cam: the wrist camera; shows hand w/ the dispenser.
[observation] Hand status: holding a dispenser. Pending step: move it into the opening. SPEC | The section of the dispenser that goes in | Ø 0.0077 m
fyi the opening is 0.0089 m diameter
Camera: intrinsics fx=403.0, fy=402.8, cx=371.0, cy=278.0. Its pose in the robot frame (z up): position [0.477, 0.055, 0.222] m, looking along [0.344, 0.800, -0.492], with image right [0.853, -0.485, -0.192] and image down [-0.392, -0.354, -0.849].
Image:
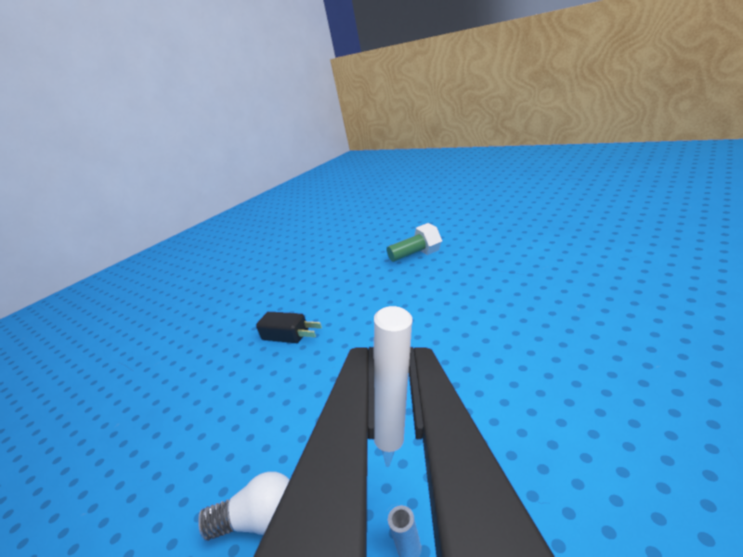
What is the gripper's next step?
Swing the dispenser's top 10 degrees left and 5 degrees to the far side, pivoting on its tip. Shift the dispenser 0.7 mm left and 0.5 mm to the far side. Then push it straight in.

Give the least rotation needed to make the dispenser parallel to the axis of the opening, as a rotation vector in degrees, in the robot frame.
[-8, -8, 0]

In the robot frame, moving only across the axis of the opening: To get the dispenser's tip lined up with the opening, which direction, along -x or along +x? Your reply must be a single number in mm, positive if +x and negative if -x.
-0.5

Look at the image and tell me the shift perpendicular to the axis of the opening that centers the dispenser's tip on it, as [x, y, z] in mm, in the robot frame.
[-0.5, 0.7, 0.0]
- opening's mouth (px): (400, 518)
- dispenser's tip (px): (387, 465)
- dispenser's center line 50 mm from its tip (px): (390, 382)
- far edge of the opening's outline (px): (398, 509)

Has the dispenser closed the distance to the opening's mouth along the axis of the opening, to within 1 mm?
no
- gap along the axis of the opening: 41.2 mm
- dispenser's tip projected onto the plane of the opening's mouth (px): (402, 519)
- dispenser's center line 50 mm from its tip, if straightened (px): (364, 380)
